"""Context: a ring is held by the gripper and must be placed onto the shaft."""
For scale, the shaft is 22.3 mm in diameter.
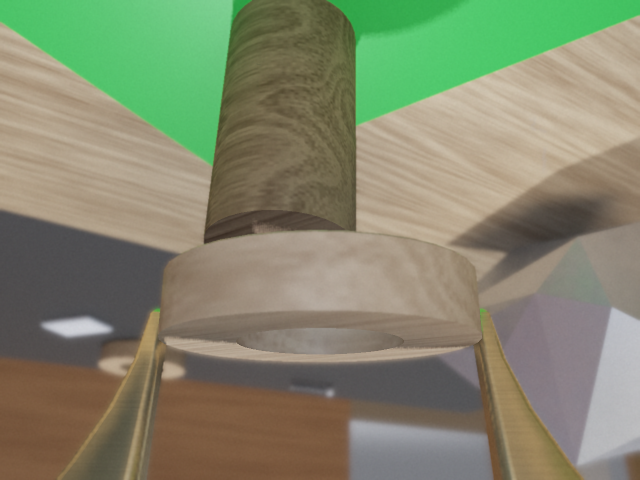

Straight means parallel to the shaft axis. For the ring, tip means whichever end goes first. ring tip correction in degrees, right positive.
2

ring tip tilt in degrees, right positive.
-2

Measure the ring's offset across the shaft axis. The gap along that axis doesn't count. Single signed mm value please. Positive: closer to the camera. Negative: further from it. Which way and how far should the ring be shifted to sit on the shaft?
-1

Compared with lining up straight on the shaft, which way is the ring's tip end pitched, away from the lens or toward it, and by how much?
Toward the lens, 8°

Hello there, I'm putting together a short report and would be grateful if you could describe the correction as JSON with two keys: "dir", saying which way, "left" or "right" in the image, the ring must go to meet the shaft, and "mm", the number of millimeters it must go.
{"dir": "left", "mm": 6}

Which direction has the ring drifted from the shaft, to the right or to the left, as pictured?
It has drifted to the right.
